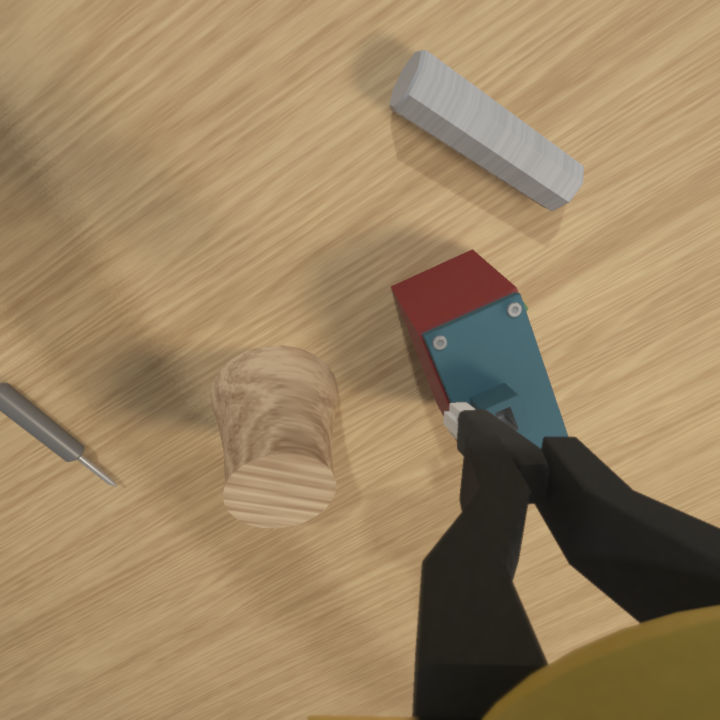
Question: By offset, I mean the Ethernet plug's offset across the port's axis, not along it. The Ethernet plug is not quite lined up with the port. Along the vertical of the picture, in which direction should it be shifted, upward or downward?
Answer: Downward
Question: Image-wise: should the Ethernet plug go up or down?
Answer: Down
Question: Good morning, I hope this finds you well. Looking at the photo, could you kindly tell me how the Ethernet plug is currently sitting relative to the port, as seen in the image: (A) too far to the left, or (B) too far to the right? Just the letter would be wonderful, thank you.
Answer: A
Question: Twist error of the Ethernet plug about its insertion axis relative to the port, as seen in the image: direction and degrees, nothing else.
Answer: clockwise 25°
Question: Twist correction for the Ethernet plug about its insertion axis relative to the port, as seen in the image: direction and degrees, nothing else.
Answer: counterclockwise 25°
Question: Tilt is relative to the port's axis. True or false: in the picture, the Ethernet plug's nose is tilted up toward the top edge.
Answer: False
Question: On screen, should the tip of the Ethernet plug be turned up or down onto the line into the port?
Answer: up
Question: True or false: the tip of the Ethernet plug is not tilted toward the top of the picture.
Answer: True
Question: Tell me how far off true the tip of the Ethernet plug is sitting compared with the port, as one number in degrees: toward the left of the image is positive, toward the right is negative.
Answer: 5°
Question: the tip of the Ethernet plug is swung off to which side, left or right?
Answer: left
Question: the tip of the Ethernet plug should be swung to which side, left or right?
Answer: right
